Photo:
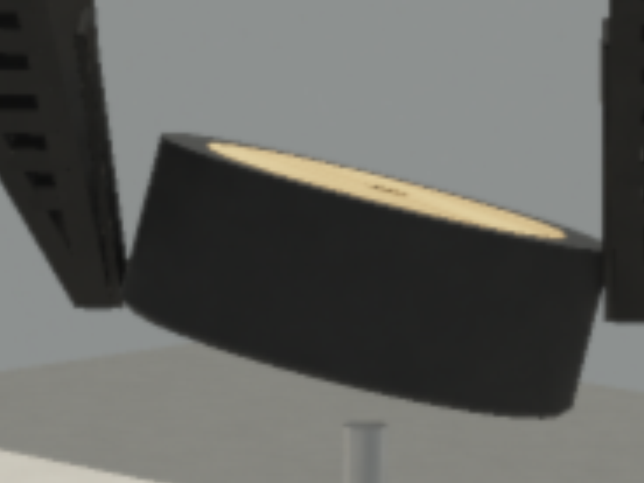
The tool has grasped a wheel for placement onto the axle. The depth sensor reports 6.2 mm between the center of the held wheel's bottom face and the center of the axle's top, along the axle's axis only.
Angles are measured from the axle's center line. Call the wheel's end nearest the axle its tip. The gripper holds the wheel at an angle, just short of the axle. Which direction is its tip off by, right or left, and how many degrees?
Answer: Left, 13 degrees

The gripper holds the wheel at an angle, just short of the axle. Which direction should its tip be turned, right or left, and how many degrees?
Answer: Right, 13 degrees

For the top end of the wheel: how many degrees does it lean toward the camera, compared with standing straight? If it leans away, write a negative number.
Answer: -2°

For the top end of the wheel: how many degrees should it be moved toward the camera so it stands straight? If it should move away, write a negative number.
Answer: +2°

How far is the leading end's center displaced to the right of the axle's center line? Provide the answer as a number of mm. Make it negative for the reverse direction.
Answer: -2

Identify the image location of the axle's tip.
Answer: [366, 424]

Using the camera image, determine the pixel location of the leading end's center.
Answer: [345, 356]

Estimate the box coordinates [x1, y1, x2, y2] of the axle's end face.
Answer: [344, 421, 387, 428]

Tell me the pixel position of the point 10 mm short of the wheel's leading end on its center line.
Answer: [371, 254]

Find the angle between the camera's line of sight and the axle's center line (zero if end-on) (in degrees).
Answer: 80

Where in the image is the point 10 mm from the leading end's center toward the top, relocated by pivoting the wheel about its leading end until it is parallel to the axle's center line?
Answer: [346, 252]

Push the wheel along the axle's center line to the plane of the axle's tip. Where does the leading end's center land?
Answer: [343, 421]

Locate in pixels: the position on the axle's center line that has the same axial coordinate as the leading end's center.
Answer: [367, 359]
